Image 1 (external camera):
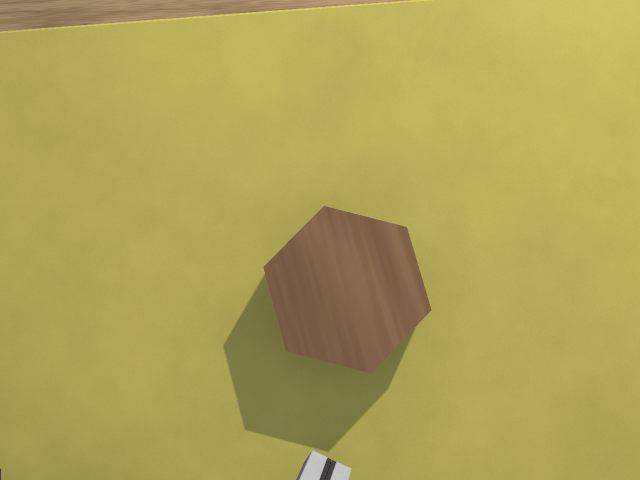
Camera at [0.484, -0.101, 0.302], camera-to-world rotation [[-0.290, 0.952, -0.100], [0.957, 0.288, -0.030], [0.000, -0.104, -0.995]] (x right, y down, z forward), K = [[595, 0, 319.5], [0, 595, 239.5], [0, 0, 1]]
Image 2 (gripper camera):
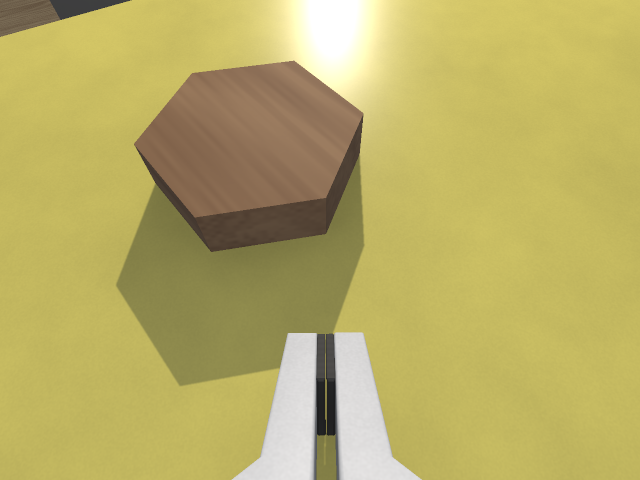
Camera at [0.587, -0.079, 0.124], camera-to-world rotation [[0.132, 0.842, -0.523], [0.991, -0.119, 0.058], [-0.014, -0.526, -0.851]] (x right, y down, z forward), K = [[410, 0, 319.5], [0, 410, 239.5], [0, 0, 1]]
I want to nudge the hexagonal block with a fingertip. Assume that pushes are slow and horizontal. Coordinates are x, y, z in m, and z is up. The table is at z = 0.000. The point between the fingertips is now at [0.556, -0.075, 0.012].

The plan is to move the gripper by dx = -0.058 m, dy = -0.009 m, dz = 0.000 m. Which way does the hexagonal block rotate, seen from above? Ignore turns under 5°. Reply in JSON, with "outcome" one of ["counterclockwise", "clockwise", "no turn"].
{"outcome": "no turn"}
